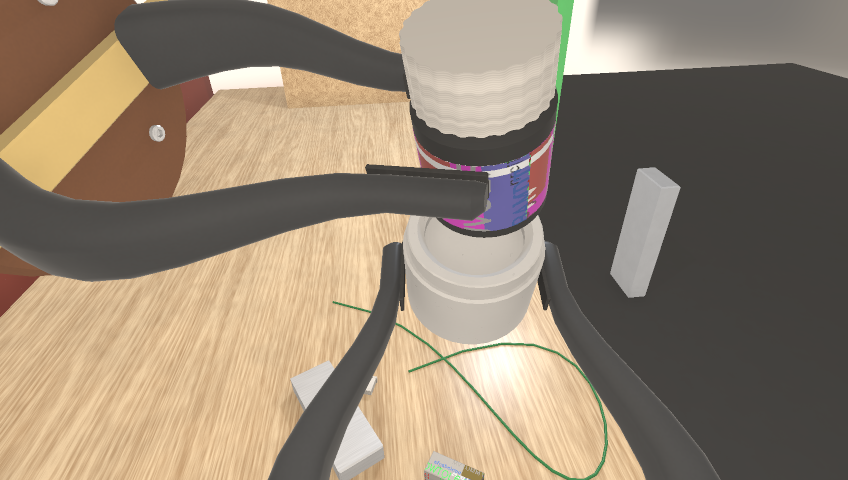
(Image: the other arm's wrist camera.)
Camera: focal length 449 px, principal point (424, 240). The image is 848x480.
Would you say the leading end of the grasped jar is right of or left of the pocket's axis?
Right
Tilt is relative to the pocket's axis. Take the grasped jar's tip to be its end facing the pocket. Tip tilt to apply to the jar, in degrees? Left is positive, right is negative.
+6°
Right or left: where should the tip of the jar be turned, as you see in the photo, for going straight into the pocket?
left
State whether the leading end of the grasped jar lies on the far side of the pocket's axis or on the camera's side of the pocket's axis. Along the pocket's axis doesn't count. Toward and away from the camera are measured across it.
Camera's side
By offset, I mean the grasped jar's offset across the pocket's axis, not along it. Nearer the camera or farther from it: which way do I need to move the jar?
Farther from it.
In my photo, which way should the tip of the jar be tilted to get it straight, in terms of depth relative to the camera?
Toward the camera
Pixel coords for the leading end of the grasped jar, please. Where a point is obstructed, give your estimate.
(486, 195)
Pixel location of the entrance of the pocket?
(474, 228)
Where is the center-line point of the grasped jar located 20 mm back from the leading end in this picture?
(483, 128)
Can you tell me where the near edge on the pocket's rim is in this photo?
(469, 270)
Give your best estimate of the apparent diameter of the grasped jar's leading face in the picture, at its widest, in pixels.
100
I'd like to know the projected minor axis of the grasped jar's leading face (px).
75
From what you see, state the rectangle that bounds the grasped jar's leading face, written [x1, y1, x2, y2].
[436, 160, 536, 235]
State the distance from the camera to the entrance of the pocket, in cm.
12.7 cm
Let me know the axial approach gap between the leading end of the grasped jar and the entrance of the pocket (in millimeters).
22.1
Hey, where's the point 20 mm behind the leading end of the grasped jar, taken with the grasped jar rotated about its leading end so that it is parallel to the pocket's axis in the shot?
(495, 126)
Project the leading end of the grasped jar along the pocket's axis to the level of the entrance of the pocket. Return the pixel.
(478, 251)
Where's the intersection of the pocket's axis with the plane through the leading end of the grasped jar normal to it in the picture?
(481, 171)
